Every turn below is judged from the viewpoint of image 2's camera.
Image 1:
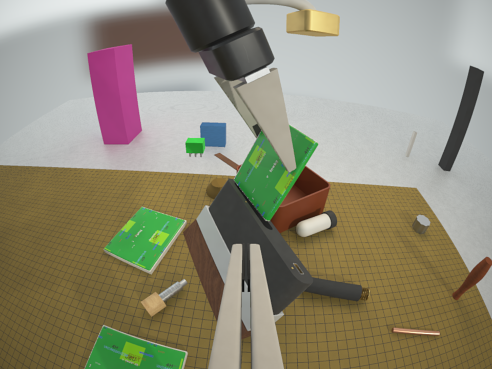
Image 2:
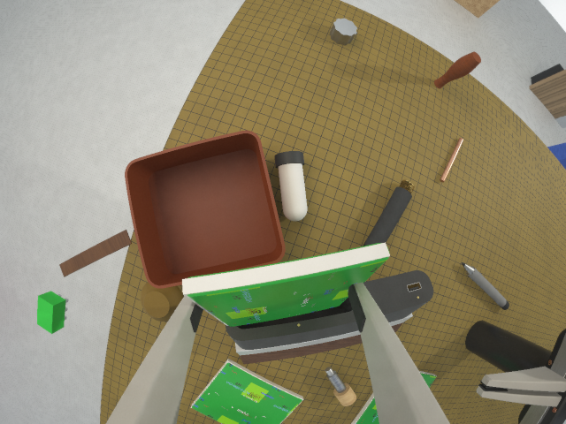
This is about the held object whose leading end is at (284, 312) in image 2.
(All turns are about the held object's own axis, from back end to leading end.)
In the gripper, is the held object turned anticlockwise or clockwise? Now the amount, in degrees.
anticlockwise, 10.8°
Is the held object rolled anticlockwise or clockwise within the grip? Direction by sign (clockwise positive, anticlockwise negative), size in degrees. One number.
-10.8
